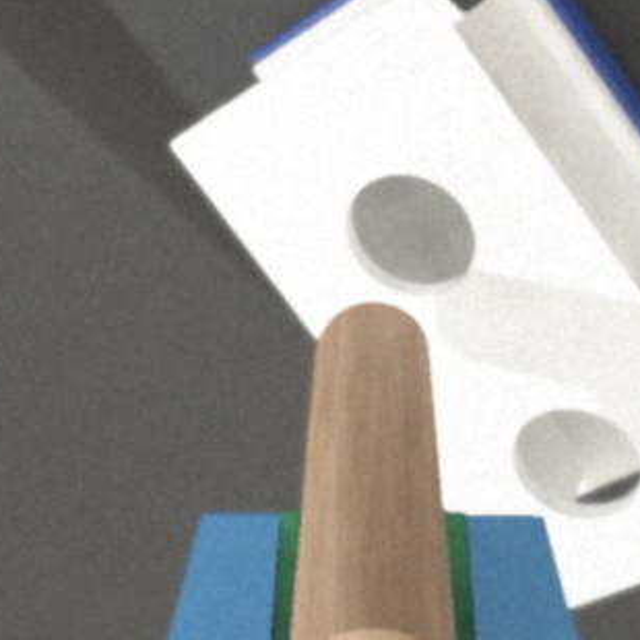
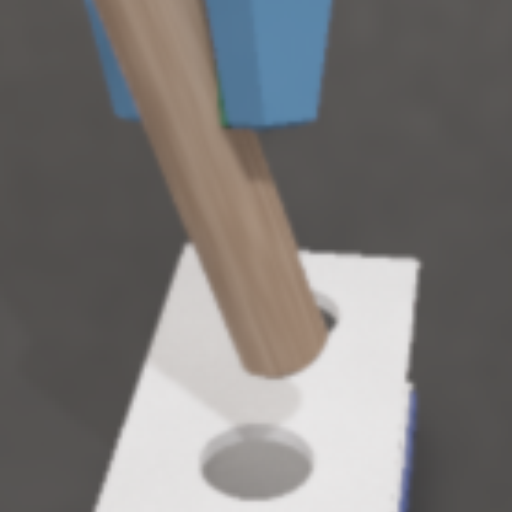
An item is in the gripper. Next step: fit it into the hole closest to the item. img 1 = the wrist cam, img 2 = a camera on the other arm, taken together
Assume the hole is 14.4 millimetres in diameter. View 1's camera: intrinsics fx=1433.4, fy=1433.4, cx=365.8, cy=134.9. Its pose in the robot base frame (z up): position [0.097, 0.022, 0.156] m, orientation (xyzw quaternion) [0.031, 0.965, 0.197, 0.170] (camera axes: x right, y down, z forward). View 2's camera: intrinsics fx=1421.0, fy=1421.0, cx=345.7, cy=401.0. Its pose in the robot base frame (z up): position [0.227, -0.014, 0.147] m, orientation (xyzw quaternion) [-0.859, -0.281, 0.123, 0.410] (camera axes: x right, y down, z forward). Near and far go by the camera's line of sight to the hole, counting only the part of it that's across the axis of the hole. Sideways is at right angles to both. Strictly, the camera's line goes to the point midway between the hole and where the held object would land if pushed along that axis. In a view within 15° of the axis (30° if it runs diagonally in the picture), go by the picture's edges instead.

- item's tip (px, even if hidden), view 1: [373, 346]
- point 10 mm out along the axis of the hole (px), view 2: [255, 398]
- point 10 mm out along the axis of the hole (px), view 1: [379, 282]
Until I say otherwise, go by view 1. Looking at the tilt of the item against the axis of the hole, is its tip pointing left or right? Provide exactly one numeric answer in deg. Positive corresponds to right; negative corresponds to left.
-13
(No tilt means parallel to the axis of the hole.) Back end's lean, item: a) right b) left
a
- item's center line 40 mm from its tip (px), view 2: [169, 49]
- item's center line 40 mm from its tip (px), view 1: [373, 588]
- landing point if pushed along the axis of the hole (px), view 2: [289, 438]
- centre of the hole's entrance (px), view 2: [256, 461]
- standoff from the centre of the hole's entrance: 12.5 mm
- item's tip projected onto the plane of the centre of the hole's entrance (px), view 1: [410, 285]
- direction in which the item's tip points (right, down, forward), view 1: [0.00, -0.29, 0.96]
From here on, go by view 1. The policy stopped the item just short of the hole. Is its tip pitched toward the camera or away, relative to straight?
Its tip is pitched away from the camera.
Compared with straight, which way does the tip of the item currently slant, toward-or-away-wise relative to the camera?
Away from the camera
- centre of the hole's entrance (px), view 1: [409, 236]
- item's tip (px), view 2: [288, 360]
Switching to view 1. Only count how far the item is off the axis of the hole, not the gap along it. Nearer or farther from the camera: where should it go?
nearer
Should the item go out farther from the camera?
No
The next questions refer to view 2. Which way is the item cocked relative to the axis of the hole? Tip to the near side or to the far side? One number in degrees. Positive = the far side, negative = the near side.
-8
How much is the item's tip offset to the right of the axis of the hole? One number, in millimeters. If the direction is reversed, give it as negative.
+4.1
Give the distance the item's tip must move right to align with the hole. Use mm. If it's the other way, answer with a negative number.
-4.1
